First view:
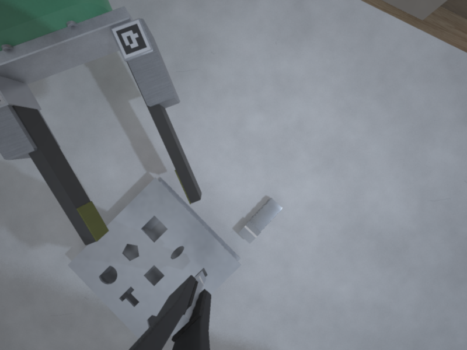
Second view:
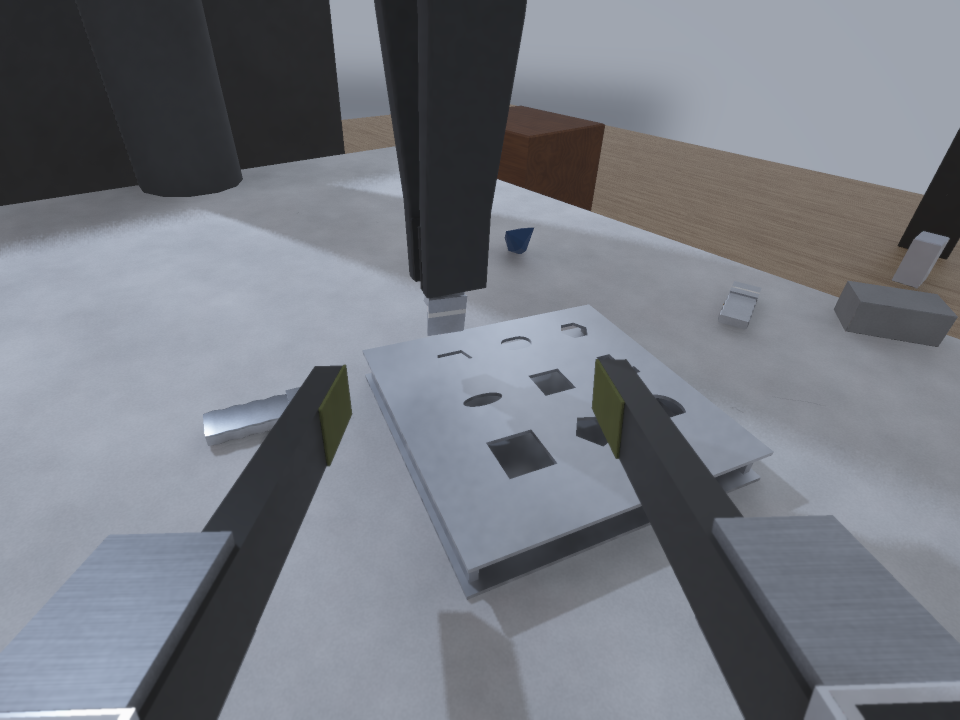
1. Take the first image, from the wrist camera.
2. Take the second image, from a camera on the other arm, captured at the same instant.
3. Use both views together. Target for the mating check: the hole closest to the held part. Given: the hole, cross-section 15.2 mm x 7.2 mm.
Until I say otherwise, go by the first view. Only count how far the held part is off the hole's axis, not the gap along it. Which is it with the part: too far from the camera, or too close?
Too close to the camera, 7.0 mm.

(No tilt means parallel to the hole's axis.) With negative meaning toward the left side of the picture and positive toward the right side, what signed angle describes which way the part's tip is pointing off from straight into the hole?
+3.6°

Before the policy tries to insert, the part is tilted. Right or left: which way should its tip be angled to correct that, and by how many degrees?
Left, 3.6 degrees
